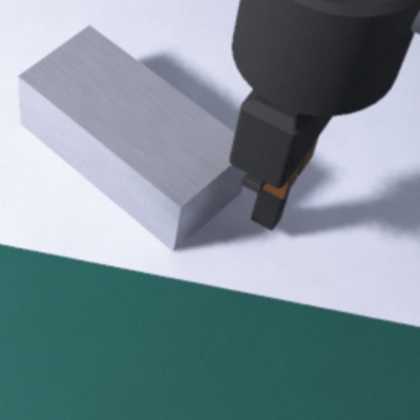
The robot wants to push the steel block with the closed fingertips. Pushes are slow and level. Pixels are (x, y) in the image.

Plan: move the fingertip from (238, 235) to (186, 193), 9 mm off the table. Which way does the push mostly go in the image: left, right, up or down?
left

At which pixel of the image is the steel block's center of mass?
(129, 134)

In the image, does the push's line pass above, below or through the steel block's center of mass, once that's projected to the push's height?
Through it

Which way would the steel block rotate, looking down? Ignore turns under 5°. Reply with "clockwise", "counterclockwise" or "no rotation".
no rotation
